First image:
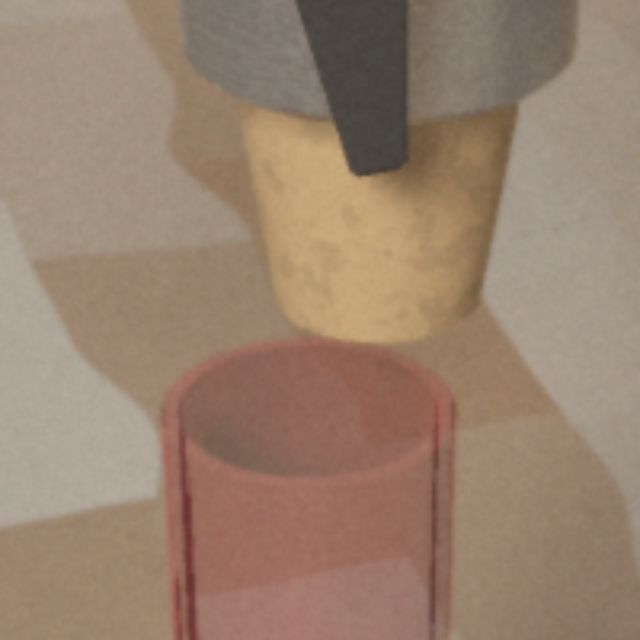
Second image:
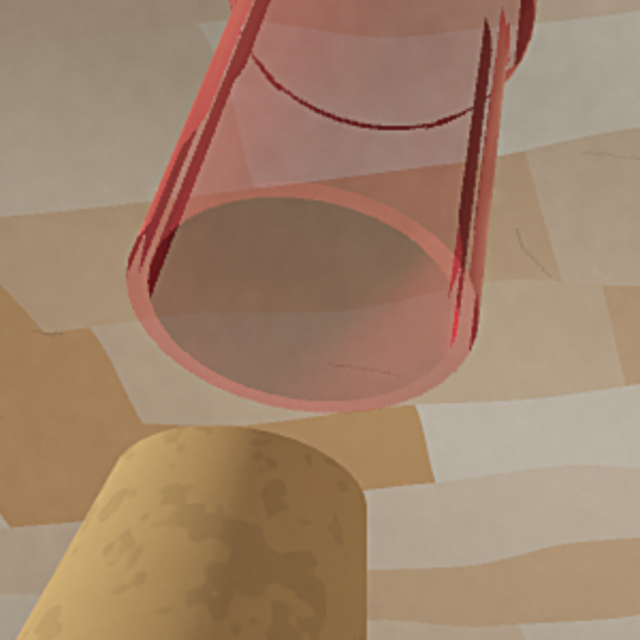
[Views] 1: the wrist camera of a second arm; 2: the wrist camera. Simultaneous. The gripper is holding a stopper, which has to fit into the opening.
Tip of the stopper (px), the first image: [377, 292]
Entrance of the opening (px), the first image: [308, 408]
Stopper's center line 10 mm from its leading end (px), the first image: [378, 184]
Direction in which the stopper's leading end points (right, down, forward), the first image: [-0.01, 0.83, 0.56]
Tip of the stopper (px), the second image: [241, 499]
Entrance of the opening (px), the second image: [305, 308]
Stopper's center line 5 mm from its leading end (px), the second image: [223, 566]
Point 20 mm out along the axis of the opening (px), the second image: [242, 553]
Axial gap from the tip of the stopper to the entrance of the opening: 12.7 mm
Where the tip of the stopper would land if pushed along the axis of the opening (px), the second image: [279, 356]
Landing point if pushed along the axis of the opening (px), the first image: [376, 422]
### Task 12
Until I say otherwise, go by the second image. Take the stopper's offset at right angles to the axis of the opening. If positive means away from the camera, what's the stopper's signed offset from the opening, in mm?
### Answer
+6.3 mm
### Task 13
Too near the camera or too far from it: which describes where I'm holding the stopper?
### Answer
Too far from it.
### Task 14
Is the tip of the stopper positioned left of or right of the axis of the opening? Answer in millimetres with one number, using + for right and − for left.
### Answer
-1.0
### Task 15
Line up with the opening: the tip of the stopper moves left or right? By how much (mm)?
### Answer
Right, 1.0 mm
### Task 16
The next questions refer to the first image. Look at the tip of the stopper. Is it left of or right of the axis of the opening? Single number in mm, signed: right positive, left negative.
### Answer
5.9
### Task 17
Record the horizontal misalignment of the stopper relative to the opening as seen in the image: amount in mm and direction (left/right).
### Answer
5.9 mm right
